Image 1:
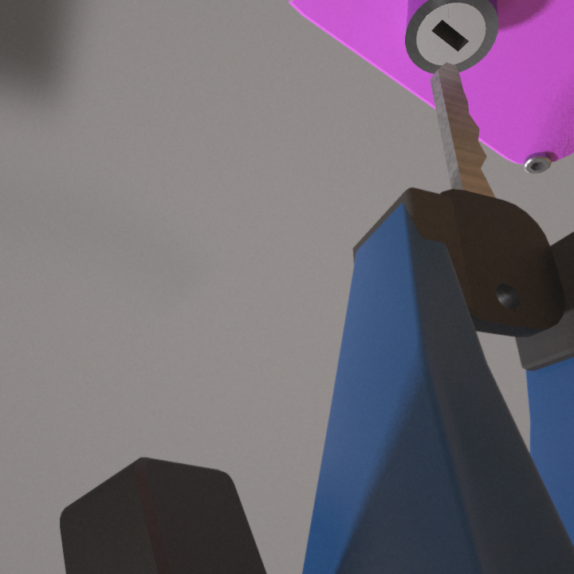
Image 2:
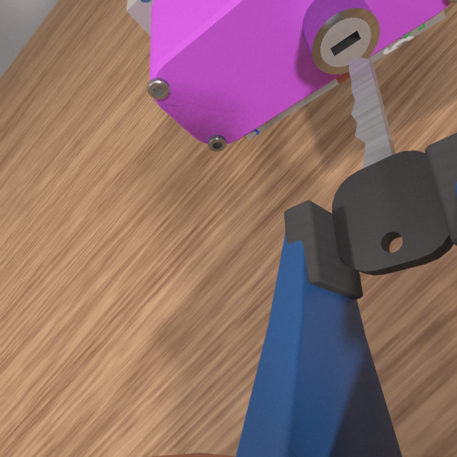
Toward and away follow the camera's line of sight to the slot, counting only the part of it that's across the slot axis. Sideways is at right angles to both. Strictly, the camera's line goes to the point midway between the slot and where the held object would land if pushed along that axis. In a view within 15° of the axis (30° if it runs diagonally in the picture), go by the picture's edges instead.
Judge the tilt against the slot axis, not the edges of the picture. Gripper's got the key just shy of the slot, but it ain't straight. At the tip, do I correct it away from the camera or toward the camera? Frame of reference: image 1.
Away
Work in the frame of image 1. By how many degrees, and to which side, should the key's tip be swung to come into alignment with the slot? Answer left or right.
9 degrees, right
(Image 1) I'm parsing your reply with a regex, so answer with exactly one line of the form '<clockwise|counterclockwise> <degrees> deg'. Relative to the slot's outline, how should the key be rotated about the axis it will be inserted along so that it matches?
clockwise 11 deg
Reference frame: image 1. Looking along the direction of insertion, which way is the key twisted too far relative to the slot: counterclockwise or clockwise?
counterclockwise
